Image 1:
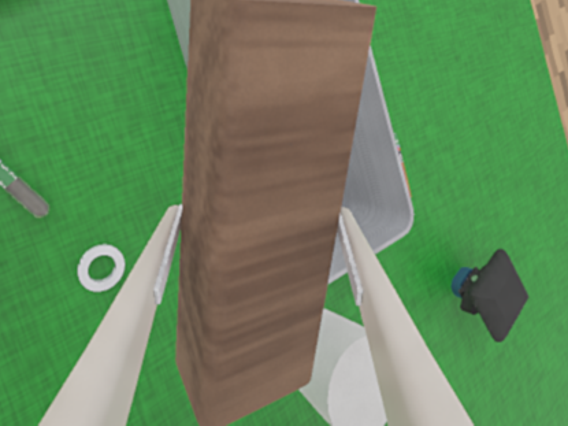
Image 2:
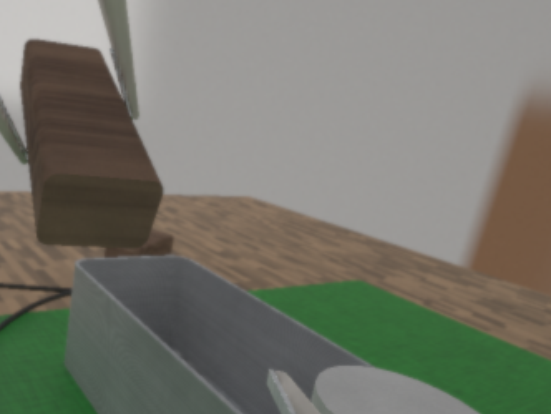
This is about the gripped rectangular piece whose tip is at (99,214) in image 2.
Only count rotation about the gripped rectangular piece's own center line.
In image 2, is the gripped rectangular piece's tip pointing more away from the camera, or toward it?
Toward
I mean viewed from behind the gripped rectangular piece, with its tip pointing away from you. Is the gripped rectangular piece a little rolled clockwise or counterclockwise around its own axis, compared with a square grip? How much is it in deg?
Counterclockwise, 28°
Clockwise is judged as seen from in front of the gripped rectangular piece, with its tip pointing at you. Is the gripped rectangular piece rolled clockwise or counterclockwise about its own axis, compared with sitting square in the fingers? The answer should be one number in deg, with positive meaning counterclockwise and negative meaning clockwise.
-28
